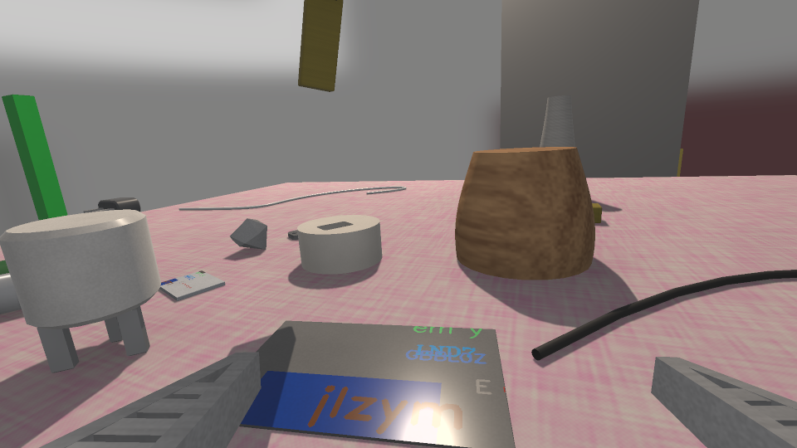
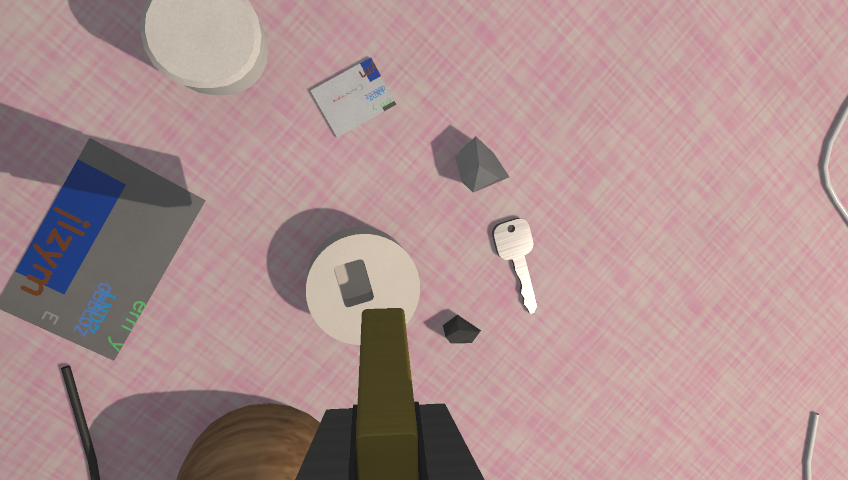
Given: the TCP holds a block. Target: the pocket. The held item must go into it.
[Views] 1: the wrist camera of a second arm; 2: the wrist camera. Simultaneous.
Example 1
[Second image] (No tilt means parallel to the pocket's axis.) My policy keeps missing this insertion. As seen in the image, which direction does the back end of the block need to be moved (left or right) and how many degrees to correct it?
Right, 5 degrees
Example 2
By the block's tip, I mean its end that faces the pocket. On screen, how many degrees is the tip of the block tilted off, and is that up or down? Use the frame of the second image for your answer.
11°, up
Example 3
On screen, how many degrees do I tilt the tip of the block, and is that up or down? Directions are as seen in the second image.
11°, down
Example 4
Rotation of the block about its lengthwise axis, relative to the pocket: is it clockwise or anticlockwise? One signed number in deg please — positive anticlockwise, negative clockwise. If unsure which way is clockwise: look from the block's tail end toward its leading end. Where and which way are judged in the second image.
-13
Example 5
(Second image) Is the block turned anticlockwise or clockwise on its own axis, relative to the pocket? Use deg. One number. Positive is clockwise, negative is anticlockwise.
13
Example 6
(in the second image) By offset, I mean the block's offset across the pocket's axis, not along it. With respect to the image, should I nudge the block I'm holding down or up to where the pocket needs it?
down
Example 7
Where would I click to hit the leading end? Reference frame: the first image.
[316, 88]
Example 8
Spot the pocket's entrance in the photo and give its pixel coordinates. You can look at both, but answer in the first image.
[335, 225]
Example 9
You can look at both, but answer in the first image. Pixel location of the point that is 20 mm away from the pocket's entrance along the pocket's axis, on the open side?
[331, 193]
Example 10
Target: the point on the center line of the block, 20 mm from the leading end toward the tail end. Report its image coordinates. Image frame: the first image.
[319, 50]
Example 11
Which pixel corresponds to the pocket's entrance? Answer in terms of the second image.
[354, 283]
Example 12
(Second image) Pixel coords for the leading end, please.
[383, 335]
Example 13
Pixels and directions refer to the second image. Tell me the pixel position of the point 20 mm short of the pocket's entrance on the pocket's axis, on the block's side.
[356, 294]
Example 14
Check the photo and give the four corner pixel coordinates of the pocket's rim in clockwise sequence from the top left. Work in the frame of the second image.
[332, 267], [363, 258], [374, 299], [345, 308]
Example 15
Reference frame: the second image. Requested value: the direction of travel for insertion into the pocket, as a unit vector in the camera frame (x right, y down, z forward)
[-0.18, -0.16, 0.97]
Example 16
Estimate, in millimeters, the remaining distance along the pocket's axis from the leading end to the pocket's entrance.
80.1 mm
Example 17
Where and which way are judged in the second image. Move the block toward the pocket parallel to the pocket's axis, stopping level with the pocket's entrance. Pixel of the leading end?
[364, 278]
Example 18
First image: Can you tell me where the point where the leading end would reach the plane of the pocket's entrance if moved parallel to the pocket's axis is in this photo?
[330, 224]
